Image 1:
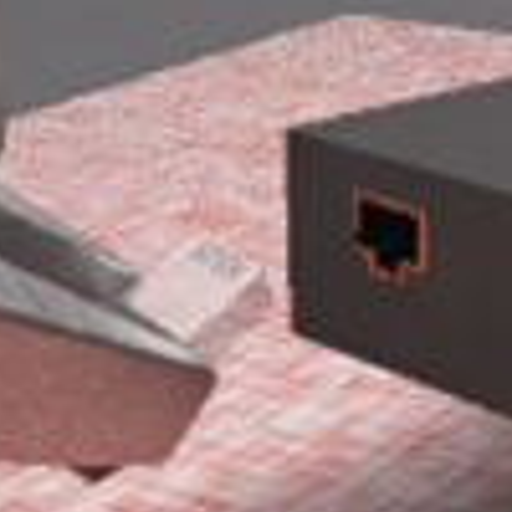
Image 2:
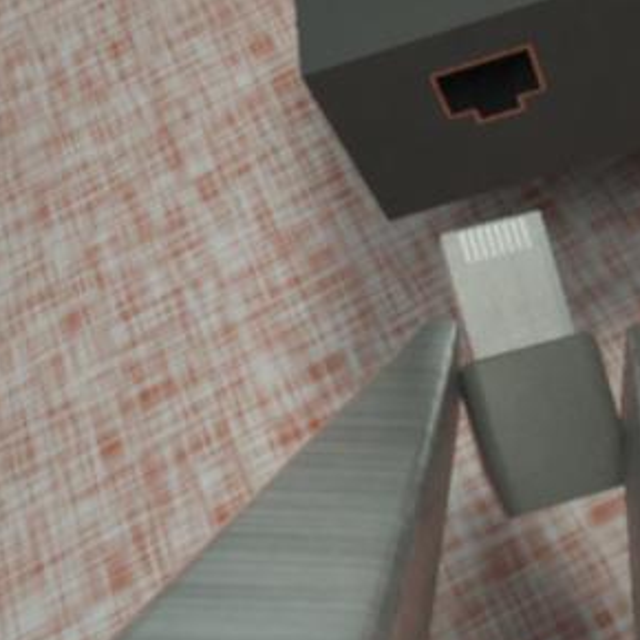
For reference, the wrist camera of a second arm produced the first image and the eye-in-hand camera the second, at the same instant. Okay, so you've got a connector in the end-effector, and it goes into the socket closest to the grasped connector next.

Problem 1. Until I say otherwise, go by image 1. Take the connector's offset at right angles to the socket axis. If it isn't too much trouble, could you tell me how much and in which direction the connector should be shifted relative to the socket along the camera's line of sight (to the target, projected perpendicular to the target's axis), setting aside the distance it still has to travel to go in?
3.7 mm toward the camera

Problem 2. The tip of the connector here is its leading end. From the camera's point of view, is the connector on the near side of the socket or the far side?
The far side.

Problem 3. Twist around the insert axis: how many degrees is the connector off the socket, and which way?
15°, clockwise

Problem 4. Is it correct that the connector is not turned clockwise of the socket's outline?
No

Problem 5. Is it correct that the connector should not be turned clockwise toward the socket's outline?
Yes

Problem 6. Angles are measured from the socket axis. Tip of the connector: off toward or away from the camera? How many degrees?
Toward, 10°

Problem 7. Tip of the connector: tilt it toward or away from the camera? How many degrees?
Away, 10°

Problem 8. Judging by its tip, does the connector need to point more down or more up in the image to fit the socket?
down

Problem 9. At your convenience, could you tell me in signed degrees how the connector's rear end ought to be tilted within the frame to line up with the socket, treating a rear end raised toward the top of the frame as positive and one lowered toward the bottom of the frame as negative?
+24°

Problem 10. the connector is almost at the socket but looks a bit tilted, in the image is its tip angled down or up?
its tip is angled up.

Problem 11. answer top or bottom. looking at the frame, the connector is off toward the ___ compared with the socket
top
